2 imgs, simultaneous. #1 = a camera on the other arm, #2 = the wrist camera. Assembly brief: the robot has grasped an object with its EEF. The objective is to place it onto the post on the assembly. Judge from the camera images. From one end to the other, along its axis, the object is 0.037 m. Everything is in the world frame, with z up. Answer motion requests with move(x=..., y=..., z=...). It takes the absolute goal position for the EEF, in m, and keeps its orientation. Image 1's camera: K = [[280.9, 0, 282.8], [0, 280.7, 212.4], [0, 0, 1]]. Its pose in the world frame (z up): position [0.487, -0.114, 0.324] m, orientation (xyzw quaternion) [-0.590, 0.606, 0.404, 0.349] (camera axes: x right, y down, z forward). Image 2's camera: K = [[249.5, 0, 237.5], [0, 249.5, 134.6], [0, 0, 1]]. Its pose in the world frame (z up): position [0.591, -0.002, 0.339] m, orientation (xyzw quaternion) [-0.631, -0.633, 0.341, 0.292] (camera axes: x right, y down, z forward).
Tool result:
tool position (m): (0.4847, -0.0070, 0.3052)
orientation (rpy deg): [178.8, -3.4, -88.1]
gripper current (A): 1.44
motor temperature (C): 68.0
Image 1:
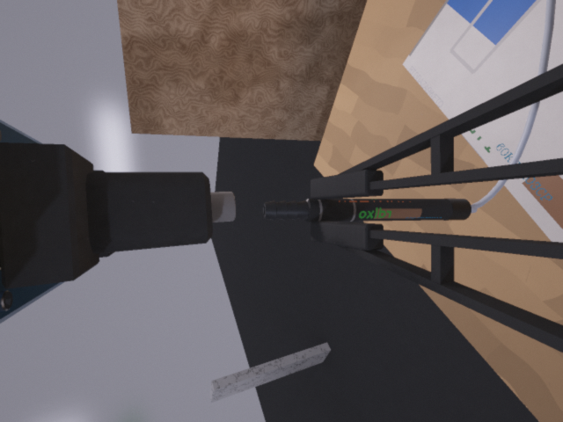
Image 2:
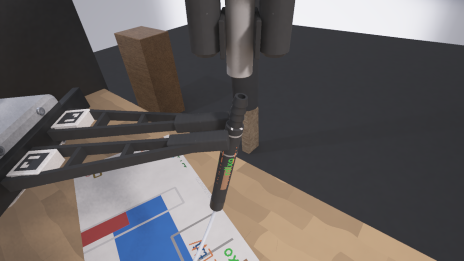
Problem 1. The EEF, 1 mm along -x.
move(x=0.4837, y=-0.0070, z=0.3052)
